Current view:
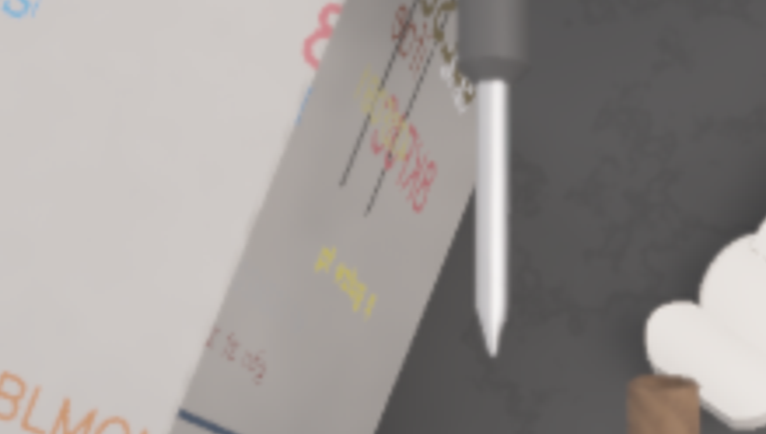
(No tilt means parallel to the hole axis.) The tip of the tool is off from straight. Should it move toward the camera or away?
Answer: away
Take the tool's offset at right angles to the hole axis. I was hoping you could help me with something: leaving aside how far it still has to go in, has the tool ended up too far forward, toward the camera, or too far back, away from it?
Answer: back
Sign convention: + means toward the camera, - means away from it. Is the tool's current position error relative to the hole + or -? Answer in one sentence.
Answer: The error is -.
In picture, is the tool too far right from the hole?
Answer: No
